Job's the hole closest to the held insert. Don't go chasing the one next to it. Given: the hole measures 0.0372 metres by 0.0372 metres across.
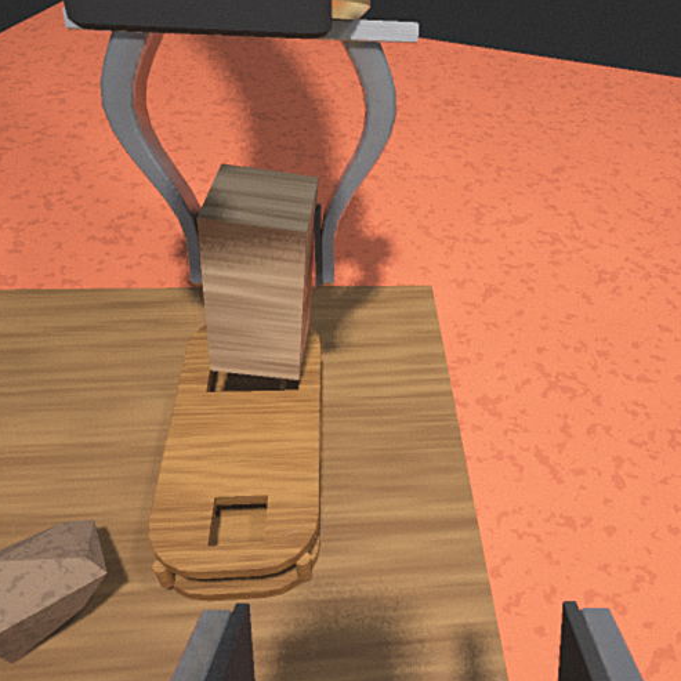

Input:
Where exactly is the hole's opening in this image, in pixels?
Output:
[256, 358]
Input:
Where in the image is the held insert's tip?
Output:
[262, 344]
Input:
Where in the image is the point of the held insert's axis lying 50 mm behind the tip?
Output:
[261, 249]
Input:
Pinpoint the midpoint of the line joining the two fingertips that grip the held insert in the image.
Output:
[265, 279]
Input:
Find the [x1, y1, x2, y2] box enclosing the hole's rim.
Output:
[205, 327, 301, 392]
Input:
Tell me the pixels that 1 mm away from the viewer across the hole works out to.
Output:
1.7
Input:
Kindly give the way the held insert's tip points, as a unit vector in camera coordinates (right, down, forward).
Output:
[-0.15, 0.71, 0.69]
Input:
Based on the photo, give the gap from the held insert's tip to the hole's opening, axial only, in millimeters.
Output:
8 mm
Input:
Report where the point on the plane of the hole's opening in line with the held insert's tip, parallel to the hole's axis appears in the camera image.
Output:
[264, 357]
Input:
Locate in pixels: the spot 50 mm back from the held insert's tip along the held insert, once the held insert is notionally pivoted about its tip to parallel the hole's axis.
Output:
[250, 249]
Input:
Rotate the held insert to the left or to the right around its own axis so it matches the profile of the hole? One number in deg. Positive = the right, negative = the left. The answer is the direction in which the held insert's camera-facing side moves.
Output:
6
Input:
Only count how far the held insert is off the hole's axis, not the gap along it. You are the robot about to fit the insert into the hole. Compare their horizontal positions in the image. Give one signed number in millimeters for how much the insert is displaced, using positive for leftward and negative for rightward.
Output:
-3 mm
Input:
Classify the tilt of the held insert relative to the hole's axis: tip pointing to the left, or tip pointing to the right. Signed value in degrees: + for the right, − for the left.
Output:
-5
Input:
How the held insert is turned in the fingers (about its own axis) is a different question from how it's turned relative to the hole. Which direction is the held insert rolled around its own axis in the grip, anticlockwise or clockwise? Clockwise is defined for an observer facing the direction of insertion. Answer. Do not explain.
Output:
clockwise
